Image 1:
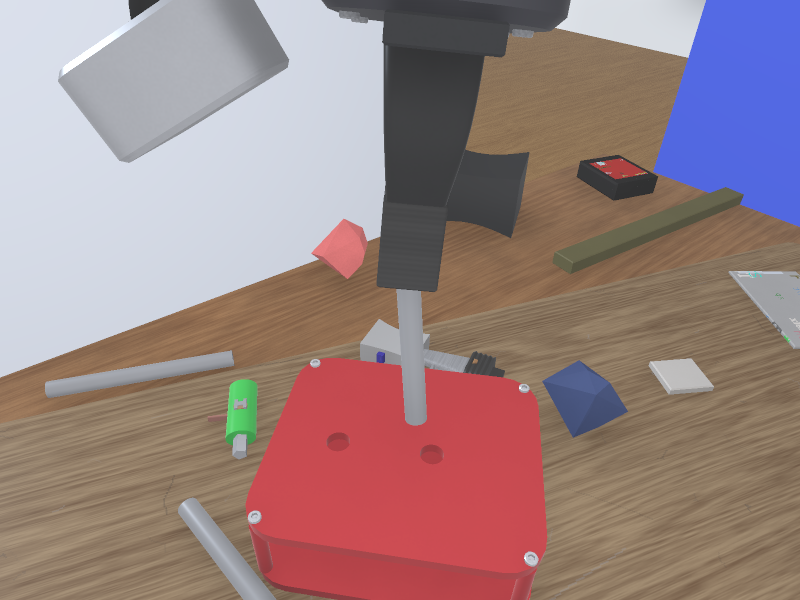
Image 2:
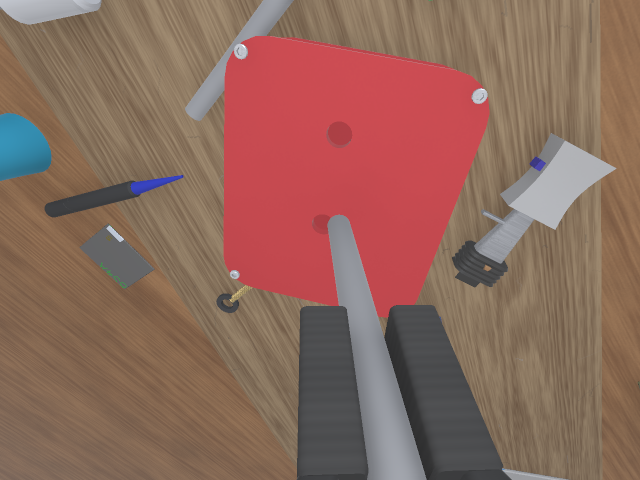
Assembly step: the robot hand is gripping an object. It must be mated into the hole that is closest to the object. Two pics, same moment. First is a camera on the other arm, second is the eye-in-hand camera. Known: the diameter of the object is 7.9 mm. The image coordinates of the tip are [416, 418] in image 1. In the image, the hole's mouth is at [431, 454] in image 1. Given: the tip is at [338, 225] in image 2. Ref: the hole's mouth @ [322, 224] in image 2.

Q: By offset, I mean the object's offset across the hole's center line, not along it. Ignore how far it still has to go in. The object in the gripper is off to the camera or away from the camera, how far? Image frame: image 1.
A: Away from the camera, 7 mm.
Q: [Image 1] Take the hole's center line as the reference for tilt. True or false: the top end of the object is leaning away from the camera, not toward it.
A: True
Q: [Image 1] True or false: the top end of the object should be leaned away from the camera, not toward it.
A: False
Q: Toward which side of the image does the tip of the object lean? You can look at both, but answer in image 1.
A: Right
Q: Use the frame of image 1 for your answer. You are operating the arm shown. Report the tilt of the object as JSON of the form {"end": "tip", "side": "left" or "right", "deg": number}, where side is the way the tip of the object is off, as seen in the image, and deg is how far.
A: {"end": "tip", "side": "right", "deg": 6}
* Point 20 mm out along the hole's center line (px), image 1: [435, 416]
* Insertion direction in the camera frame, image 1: [-0.02, 0.80, 0.59]
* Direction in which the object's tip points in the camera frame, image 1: [0.06, 0.91, 0.42]
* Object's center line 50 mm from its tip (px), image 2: [359, 317]
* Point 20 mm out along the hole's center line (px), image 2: [313, 251]
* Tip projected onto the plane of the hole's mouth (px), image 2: [342, 211]
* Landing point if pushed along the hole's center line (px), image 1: [414, 438]
